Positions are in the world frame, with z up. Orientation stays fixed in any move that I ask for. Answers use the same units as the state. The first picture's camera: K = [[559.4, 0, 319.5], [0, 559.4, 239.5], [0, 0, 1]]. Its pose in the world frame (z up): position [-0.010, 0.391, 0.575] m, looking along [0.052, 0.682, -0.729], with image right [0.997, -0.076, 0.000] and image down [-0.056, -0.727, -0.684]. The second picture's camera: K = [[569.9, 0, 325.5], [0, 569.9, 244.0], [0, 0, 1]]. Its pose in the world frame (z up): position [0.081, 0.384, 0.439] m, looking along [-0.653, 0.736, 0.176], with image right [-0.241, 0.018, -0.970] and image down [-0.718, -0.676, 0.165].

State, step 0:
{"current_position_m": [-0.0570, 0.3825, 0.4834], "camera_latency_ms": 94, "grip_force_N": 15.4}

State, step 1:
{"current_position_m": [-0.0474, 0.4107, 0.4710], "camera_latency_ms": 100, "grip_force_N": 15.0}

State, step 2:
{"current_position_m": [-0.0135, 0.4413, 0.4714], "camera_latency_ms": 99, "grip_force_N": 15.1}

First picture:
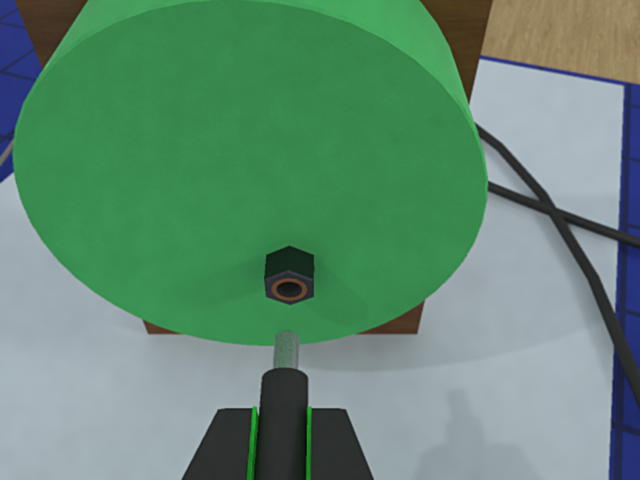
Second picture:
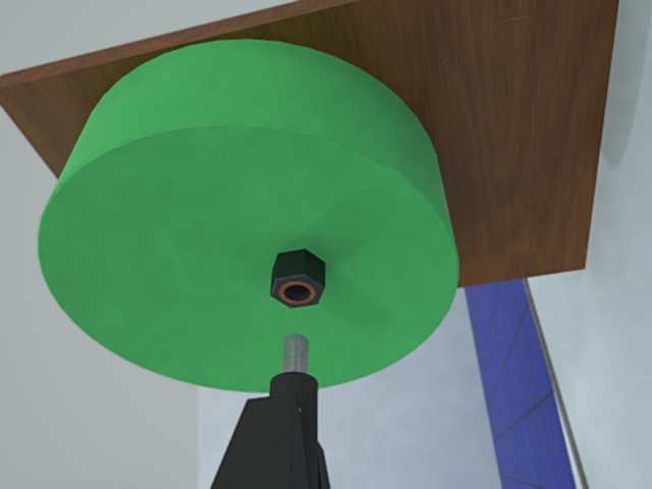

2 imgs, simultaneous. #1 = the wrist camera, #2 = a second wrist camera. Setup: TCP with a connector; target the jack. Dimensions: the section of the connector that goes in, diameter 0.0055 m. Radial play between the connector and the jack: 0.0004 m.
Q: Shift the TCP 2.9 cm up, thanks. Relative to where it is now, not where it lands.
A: [0.0000, 0.0000, 0.0290]
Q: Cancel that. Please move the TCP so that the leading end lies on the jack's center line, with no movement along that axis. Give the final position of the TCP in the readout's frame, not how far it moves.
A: [-0.0135, 0.4413, 0.4716]
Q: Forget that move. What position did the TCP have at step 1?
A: [-0.0474, 0.4107, 0.4710]
